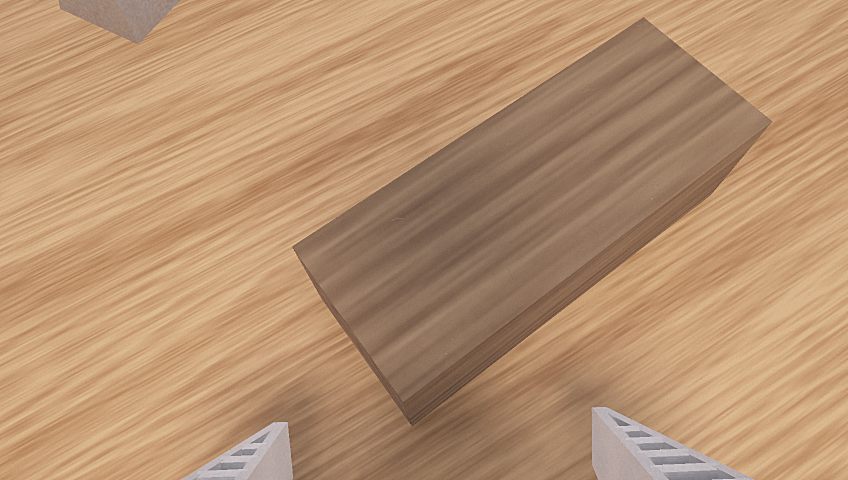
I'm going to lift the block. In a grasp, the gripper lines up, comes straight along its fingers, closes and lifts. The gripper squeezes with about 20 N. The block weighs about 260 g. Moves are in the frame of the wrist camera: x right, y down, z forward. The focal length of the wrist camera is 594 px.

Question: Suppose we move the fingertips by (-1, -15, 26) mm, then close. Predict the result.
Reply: It slips out as the fingers close.
